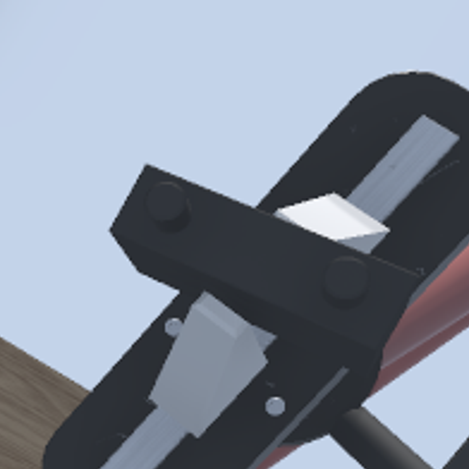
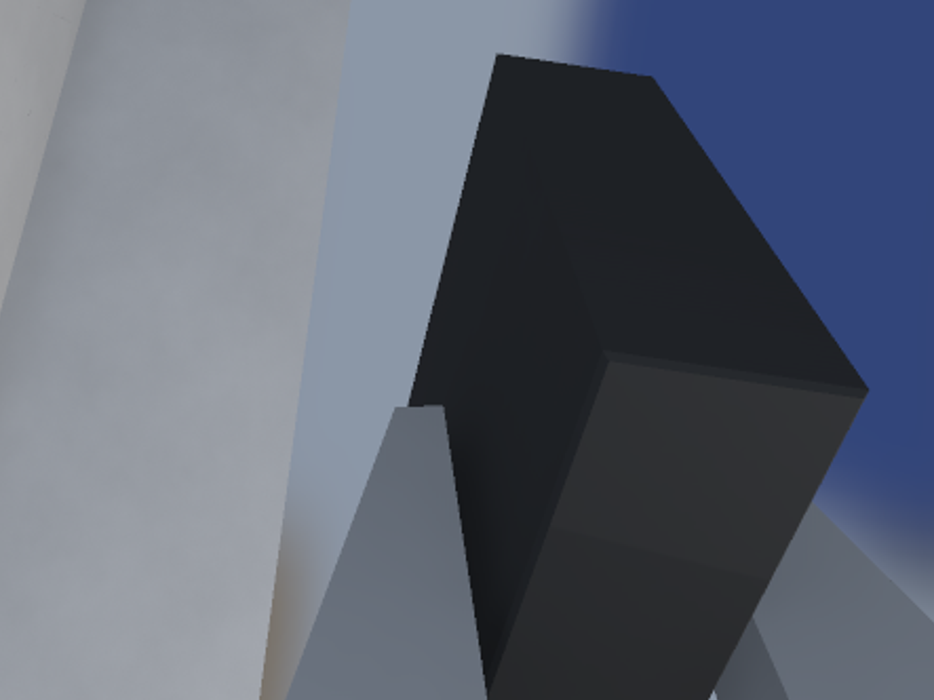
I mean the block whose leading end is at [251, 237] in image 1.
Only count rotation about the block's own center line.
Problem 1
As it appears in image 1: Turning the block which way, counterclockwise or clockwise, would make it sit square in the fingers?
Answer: Clockwise
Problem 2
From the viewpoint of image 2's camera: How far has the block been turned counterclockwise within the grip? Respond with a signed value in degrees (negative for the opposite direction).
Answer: -12
